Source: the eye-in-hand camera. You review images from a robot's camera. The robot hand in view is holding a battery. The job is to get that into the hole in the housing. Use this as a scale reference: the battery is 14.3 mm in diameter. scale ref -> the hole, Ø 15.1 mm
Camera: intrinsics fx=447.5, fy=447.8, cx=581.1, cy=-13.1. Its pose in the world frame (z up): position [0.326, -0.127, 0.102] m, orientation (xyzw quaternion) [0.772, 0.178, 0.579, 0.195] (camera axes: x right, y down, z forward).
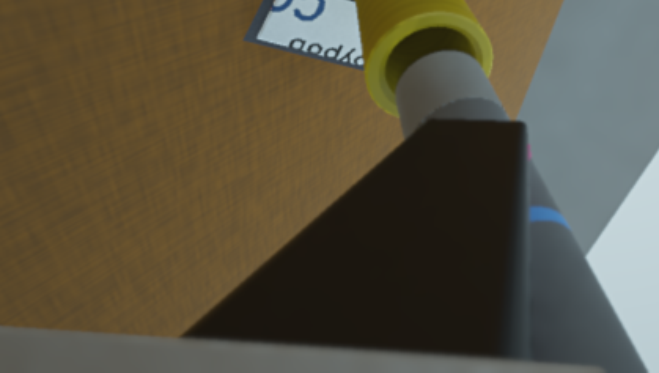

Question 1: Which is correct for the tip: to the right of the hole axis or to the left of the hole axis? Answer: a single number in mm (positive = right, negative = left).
0
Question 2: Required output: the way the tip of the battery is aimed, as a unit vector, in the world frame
[0.63, 0.01, -0.77]
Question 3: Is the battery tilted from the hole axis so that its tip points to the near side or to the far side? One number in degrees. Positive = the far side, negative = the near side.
-1
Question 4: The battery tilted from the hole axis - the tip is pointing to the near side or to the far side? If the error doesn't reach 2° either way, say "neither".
neither
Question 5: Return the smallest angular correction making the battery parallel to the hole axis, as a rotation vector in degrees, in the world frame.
[0, -1, 0]
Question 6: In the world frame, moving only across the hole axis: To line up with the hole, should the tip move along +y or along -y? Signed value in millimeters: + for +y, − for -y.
1
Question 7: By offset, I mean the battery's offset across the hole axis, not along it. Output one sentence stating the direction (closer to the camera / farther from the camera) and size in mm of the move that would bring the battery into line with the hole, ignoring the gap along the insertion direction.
Move it 2 mm closer to the camera.
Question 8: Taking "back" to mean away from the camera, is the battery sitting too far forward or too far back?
too far back
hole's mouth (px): (433, 69)
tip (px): (441, 88)
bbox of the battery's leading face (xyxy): [394, 49, 483, 124]
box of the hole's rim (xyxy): [385, 28, 477, 107]
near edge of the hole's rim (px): (419, 32)
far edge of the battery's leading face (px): (453, 119)
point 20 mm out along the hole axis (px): (462, 145)
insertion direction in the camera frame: [-0.46, -0.36, 0.81]
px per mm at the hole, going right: 6.3
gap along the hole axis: 4 mm
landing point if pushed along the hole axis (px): (437, 76)
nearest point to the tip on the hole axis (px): (437, 80)
